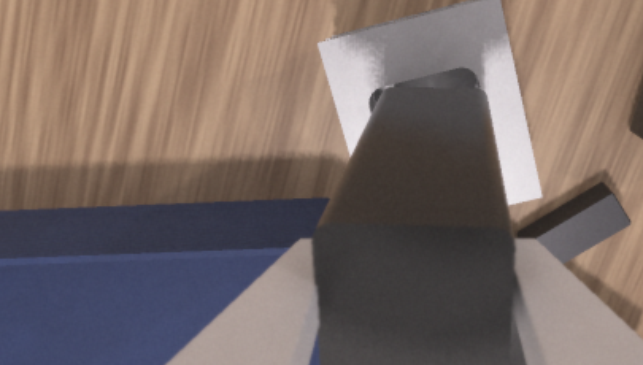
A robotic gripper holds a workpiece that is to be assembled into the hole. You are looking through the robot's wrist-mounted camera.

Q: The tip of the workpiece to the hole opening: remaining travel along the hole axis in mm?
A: Hard to tell from nearly end-on: about 0 to 22 mm. A look from the side would settle it.
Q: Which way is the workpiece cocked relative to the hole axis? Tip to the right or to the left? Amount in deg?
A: 2.7° right
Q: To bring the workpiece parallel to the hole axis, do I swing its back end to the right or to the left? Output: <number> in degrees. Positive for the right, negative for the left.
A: 2.7
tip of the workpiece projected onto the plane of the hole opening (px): [433, 128]
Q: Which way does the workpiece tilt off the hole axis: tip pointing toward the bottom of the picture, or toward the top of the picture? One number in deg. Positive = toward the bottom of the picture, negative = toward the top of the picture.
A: -4.8
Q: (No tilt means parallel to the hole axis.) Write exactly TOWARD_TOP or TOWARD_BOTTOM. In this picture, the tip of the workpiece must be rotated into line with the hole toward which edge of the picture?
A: TOWARD_BOTTOM
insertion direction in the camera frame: [0.01, -0.26, 0.97]
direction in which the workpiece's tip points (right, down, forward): [0.06, -0.33, 0.94]
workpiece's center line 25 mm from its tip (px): [430, 167]
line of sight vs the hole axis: 12.9°
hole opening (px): [433, 131]
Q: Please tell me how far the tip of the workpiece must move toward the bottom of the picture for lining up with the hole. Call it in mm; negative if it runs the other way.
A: 1.1
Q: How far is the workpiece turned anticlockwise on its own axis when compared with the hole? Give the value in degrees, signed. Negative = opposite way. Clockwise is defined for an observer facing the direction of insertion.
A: -14.3
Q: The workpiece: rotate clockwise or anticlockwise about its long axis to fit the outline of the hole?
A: anticlockwise
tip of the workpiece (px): [433, 139]
